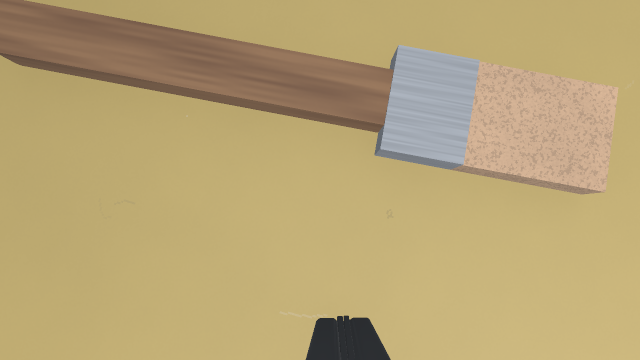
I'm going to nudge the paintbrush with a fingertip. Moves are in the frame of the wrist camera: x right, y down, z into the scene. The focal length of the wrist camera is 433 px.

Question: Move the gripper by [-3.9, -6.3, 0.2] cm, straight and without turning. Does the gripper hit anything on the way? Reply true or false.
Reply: false

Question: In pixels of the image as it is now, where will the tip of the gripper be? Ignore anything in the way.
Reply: [218, 126]

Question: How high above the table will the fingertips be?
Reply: 1.1 cm
